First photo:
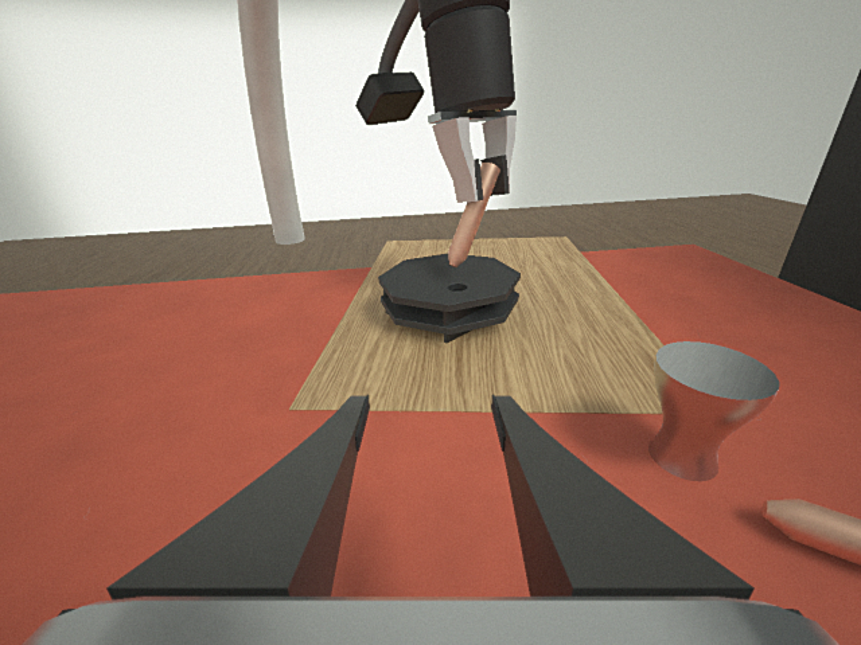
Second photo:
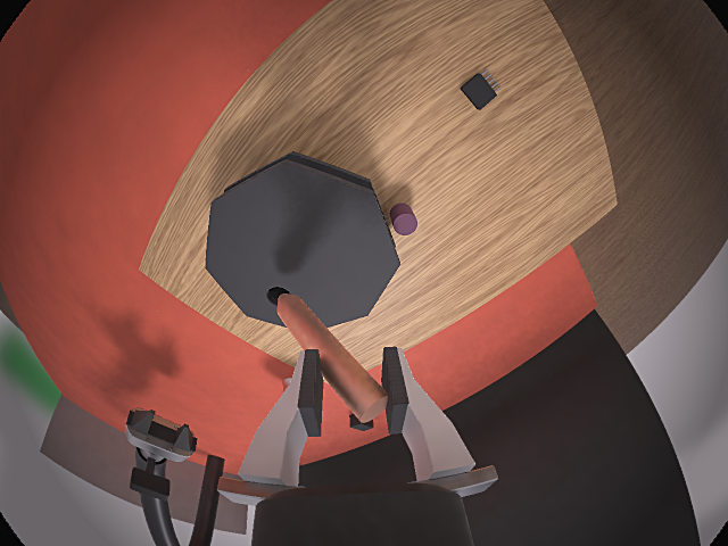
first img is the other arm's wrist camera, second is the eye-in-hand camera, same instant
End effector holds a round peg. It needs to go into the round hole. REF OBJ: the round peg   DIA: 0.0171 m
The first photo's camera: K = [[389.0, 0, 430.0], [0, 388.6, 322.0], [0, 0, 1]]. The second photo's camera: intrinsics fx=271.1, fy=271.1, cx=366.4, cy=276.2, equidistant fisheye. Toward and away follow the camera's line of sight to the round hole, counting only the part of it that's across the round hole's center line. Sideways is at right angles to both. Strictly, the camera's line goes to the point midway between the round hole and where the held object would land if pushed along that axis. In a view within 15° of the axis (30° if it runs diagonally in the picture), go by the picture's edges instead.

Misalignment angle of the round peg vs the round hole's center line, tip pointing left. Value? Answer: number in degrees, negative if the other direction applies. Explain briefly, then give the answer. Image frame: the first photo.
Tip at (453, 266)
50 mm back along its center line: (473, 211)
If it were straight, that would be at (452, 207)
The difference has a component of 22.2 px right
At about 1.2 px/mm, that's 22.2 / 1.2 = 18.5 mm
Its tail end leans asin(18.5 / 50) = 22° that way, so its tip points left
=> 22
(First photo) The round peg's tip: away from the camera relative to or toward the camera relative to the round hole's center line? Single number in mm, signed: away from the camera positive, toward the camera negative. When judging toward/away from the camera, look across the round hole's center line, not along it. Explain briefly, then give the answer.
The first photo: tip at (453, 266), round hole at (457, 286)
The second photo: tip at (283, 298), round hole at (279, 297)
Let g be the gap along the axis, d the offset away from the first photo's camera, and s the offset to the right in the first photo
s ≈ -3.3 mm
In the first photo it looks 17.9 mm out along the axis: 0.92 g + 0.38 d = 17.9
In the second photo it looks 0.0 mm out along the axis: 0.7 g - 0.65 d + 0.29 s = 0.0
Solving: g = 13.9 mm, d = 13.5 mm
=> 13.5
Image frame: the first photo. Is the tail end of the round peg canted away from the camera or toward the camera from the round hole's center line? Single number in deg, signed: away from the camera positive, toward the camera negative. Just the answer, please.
28
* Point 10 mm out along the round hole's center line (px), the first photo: (457, 275)
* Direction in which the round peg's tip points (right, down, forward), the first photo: [-0.35, 0.93, 0.02]
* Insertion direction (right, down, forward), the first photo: [0.04, 0.89, 0.46]
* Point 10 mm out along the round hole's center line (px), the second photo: (276, 307)
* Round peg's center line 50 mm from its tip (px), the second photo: (324, 350)
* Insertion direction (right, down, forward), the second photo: [-0.06, -0.62, 0.78]
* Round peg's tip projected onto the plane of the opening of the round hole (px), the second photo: (286, 283)
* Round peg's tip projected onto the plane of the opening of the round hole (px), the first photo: (453, 281)
